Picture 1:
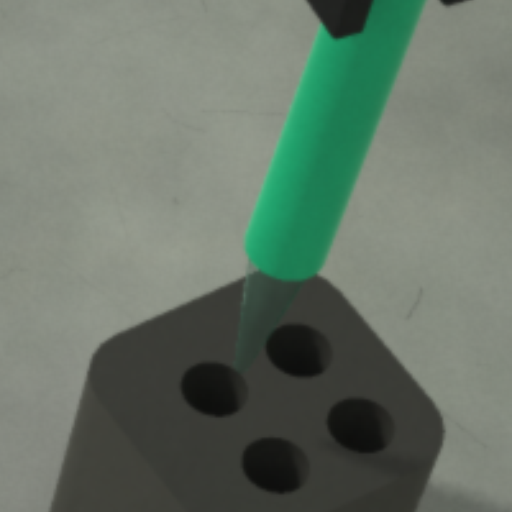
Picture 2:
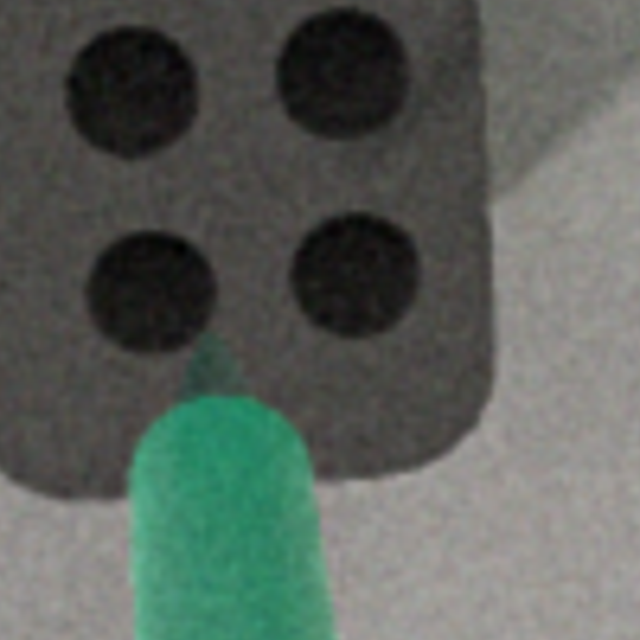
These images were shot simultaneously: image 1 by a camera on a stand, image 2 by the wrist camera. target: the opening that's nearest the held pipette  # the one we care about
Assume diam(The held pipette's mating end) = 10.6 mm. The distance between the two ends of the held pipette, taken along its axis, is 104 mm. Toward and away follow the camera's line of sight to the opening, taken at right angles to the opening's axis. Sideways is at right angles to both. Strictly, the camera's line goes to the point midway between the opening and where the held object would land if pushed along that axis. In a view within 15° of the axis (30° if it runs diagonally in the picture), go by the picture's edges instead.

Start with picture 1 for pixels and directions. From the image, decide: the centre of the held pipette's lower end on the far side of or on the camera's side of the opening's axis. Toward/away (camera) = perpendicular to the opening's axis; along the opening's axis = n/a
camera's side

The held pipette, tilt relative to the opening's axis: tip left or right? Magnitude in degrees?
1° left

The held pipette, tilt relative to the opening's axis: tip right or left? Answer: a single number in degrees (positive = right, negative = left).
-1

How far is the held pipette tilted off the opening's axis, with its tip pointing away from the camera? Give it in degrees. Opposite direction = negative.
-1

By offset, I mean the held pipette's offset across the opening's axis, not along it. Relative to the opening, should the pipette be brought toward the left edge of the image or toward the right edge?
It should be brought toward the left edge.

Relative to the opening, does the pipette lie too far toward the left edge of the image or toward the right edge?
It lies too far toward the right edge.

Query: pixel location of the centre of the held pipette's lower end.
[240, 368]

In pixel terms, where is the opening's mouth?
[214, 389]

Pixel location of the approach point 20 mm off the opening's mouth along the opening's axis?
[237, 316]

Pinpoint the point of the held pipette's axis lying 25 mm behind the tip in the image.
[275, 273]

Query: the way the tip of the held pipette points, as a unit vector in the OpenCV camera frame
[-0.05, 0.60, 0.80]

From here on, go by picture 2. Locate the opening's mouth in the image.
[151, 293]

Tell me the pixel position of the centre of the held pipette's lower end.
[209, 346]

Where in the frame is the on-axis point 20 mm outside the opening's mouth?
[153, 376]

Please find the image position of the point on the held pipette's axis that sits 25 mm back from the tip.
[218, 451]

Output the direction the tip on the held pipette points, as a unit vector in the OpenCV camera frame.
[-0.02, -0.40, 0.92]

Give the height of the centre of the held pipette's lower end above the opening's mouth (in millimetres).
12

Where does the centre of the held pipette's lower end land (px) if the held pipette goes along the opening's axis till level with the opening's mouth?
[206, 297]

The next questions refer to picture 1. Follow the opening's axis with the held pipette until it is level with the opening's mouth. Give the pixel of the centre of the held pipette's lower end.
[226, 411]

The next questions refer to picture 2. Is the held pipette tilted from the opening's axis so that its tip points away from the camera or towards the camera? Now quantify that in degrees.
2° away

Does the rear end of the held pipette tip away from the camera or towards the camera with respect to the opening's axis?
towards

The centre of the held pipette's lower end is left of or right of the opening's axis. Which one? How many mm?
5 mm right
